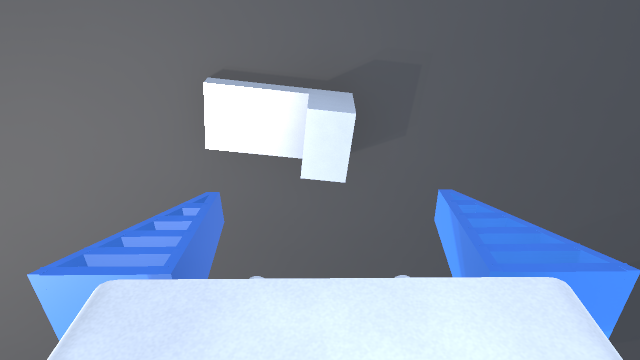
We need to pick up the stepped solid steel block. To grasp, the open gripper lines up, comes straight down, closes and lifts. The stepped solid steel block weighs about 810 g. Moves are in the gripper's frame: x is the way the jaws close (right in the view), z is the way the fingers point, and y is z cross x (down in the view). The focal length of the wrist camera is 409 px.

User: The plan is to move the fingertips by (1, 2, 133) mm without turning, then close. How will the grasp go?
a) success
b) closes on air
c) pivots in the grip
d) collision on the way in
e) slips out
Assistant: a

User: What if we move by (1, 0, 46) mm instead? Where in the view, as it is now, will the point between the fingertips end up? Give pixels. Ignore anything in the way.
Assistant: (329, 152)

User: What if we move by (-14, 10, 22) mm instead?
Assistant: (295, 196)

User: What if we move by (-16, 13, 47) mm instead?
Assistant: (295, 176)

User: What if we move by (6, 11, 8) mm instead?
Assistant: (344, 218)

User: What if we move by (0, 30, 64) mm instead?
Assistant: (328, 188)

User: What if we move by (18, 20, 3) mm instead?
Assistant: (374, 243)

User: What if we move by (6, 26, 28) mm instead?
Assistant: (341, 220)

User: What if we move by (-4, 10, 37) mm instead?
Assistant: (319, 180)
